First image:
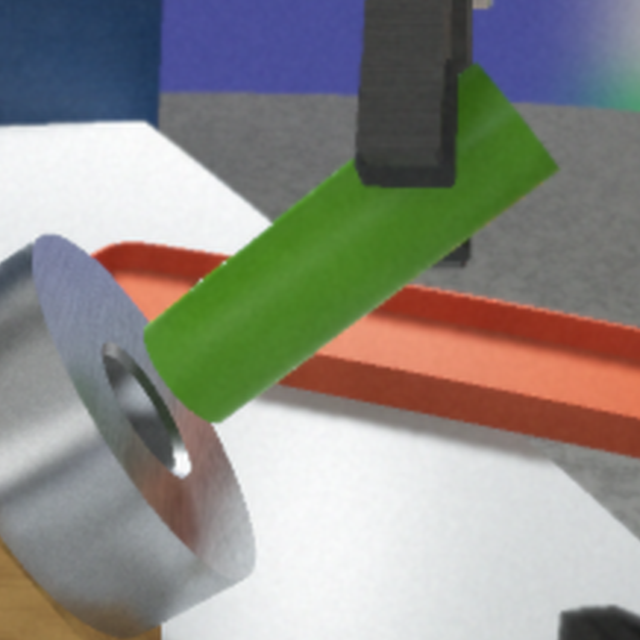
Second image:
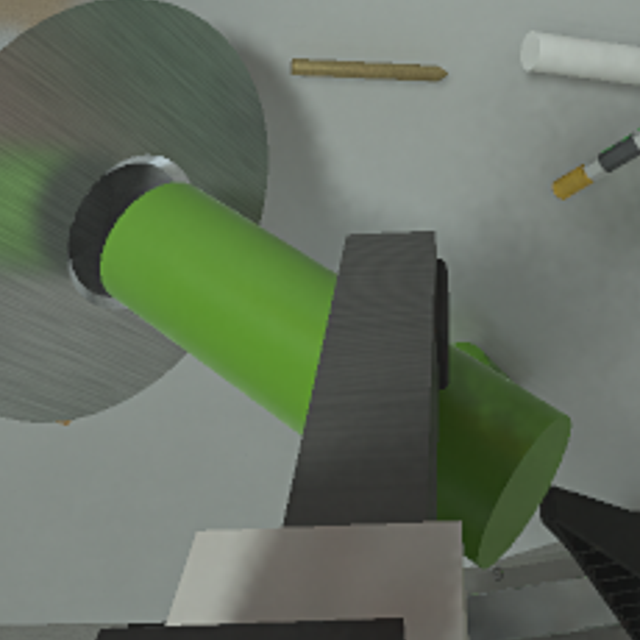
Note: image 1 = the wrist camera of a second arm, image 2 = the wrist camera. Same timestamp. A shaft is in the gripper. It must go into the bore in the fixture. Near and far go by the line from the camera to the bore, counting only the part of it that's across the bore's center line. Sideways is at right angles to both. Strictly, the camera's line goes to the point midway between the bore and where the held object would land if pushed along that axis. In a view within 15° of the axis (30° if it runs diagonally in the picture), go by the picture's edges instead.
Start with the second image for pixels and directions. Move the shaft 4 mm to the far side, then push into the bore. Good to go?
No. Swing the shaft's tail end 10 degrees toward the top of the picture and 5 degrees to the near side, pivoting on its leading end. Then make that move, and slide it straight in.
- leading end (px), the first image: (186, 372)
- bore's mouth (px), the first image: (146, 408)
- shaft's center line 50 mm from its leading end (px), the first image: (375, 225)
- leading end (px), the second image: (157, 242)
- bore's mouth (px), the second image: (135, 232)
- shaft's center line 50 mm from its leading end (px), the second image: (351, 373)
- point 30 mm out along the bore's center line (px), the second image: (244, 274)
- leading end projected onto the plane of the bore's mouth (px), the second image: (121, 228)
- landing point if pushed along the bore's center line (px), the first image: (144, 397)
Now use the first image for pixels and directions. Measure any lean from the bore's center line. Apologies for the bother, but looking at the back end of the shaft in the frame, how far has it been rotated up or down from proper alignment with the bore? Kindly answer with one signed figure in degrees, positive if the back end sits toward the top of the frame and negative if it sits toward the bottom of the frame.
+7°
